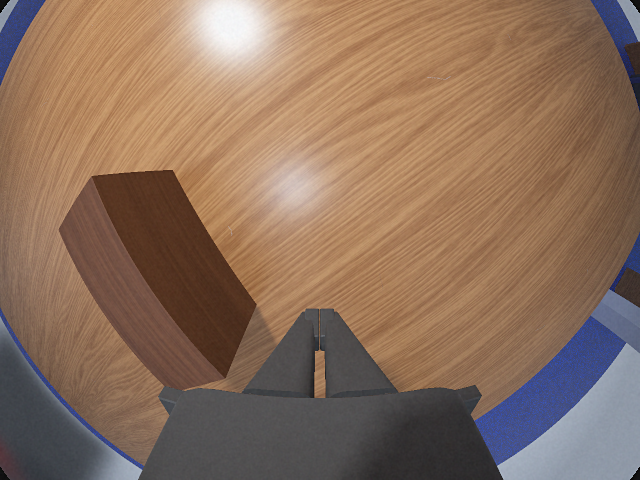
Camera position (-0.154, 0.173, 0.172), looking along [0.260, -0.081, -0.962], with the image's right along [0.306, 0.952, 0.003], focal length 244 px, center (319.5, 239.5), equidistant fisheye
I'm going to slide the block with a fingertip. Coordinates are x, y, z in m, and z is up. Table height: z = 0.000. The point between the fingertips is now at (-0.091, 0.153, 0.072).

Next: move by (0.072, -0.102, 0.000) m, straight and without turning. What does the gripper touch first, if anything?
Nothing
